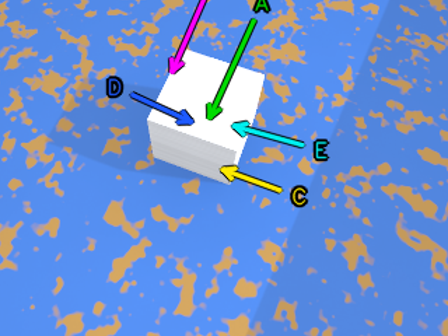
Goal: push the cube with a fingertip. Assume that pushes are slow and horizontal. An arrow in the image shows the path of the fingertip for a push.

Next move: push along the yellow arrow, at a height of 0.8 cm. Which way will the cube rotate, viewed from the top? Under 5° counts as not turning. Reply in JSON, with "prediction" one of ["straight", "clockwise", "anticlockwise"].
{"prediction": "clockwise"}
